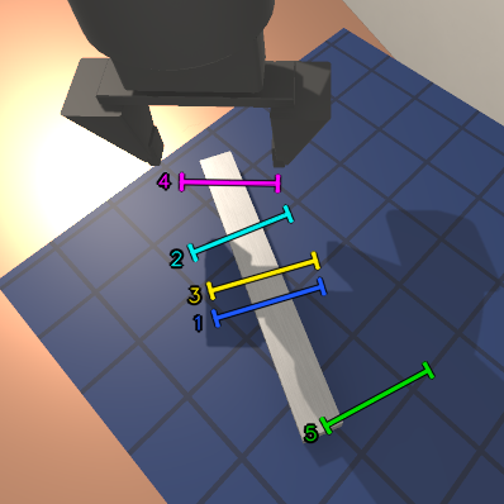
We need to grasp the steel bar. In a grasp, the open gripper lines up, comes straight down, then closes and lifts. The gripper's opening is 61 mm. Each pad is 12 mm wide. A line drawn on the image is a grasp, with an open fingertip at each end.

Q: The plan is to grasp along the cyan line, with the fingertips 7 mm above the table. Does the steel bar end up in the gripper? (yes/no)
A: yes
